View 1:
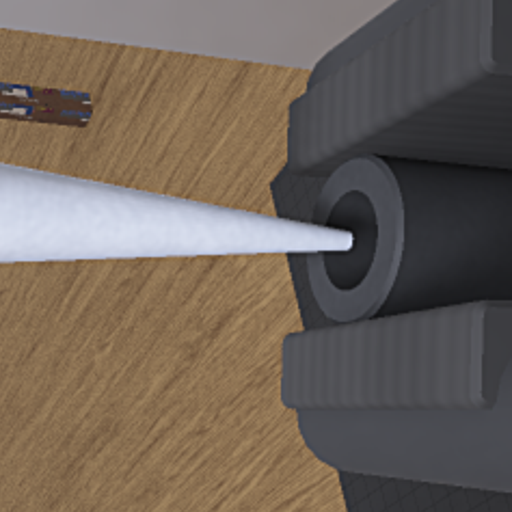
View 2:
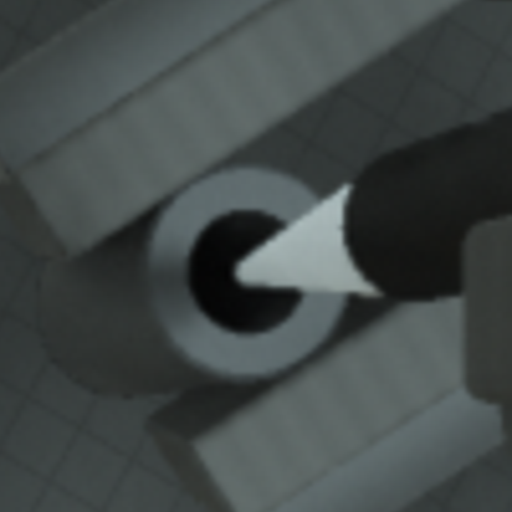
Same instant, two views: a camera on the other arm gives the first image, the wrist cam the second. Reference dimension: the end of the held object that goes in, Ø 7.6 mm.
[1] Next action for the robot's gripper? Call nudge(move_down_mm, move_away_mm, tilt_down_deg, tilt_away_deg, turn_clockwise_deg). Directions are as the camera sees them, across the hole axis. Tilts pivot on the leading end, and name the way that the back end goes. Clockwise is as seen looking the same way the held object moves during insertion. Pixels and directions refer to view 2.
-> nudge(0.0, 0.0, 0, 0, 0)
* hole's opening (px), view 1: [349, 240]
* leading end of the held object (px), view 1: [347, 240]
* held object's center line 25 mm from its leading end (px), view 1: [58, 218]
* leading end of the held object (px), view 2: [248, 271]
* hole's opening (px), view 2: [247, 272]
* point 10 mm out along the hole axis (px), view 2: [292, 259]
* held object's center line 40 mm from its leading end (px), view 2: [465, 211]
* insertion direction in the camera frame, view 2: [-0.18, -0.02, 0.98]
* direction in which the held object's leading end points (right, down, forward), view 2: [-0.18, -0.02, 0.98]
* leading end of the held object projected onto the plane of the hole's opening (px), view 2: [247, 272]
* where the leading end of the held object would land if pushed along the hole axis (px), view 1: [349, 240]
